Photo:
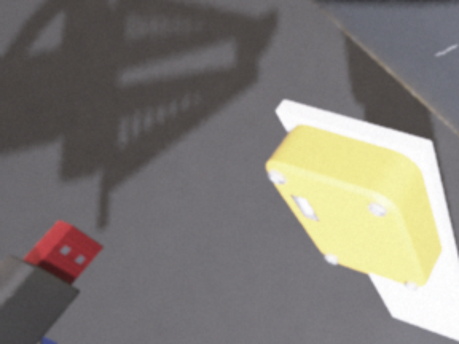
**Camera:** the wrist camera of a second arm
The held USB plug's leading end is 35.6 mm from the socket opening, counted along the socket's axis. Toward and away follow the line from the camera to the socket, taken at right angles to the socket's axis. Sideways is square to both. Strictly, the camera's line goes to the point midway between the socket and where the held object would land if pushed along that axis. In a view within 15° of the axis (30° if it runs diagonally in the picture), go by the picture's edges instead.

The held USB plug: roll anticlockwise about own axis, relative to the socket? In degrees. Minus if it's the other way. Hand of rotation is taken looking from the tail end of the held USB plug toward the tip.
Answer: -1
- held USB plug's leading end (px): (82, 233)
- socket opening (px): (305, 208)
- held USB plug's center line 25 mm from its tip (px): (5, 320)
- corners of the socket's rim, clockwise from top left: (291, 195), (305, 199), (318, 220), (305, 216)
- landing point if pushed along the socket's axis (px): (171, 132)
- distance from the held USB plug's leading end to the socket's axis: 0.043 m
